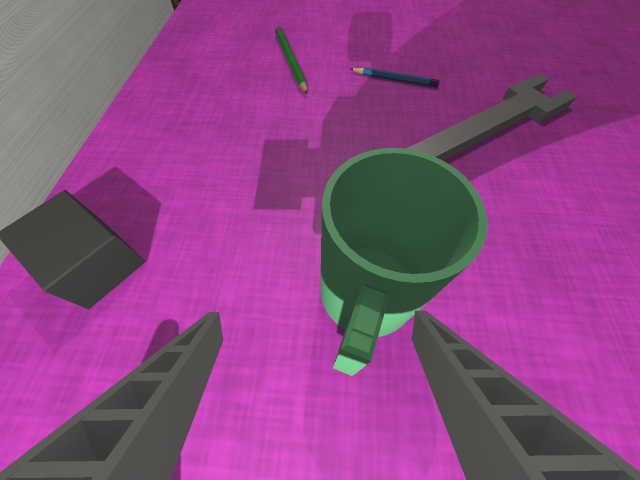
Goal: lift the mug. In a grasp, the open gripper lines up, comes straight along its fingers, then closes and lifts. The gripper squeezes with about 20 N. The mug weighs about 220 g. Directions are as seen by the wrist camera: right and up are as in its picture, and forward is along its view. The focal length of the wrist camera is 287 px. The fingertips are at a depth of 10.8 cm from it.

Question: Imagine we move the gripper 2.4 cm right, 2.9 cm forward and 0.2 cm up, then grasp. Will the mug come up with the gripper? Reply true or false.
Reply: true
